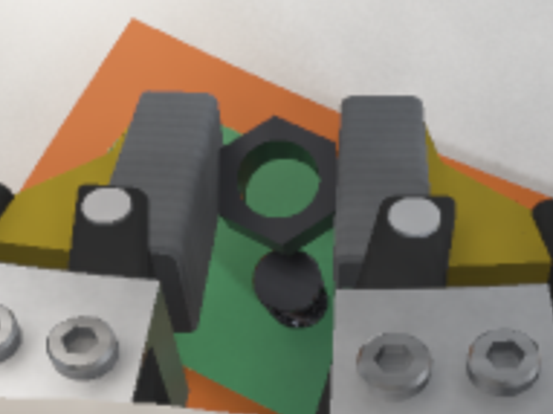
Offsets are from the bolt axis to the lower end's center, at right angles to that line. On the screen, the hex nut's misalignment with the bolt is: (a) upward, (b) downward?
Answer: (a) upward

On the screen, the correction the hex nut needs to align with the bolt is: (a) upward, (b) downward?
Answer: (b) downward

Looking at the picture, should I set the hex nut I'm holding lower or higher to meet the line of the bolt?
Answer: lower
